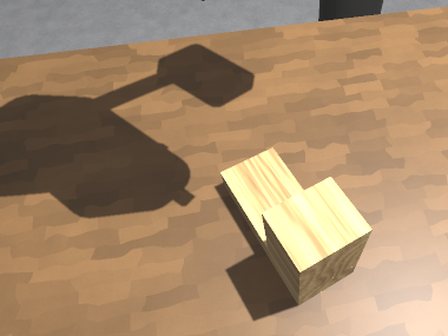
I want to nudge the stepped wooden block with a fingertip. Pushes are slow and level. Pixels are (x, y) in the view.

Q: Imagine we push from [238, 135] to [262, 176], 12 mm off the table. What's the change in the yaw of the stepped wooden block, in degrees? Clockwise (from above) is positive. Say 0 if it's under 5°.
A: 0
